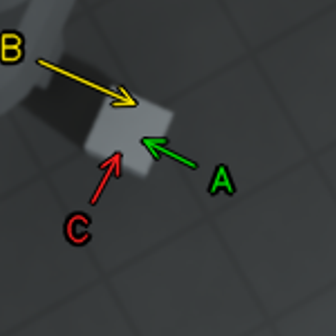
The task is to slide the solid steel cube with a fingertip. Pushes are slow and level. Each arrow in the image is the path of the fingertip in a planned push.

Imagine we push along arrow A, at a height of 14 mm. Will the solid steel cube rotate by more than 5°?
No
